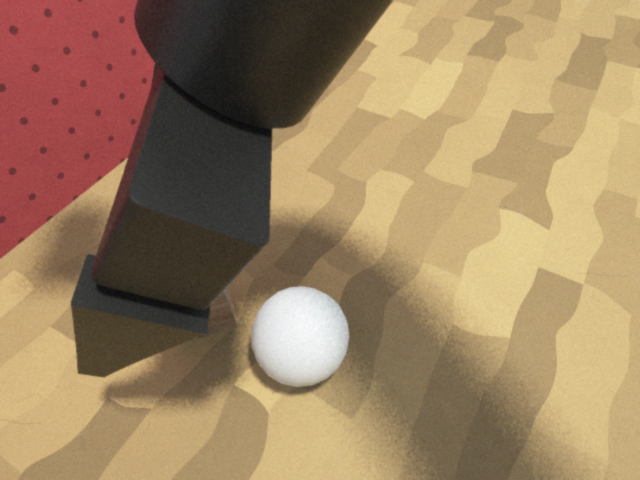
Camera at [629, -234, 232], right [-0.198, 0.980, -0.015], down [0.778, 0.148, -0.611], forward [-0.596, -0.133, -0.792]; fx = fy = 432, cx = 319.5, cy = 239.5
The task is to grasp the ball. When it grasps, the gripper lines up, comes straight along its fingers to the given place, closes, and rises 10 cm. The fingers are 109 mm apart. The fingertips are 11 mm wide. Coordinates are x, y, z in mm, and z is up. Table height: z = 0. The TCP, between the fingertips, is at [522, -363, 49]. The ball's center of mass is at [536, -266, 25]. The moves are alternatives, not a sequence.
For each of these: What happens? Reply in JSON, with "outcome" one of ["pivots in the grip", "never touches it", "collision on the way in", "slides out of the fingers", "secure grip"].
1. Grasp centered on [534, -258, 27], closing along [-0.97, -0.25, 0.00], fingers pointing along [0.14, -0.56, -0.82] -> {"outcome": "secure grip"}
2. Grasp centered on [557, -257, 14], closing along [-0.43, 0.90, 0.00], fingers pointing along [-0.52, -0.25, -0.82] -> {"outcome": "slides out of the fingers"}
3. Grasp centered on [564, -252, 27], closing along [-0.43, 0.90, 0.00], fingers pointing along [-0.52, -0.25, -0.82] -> {"outcome": "never touches it"}
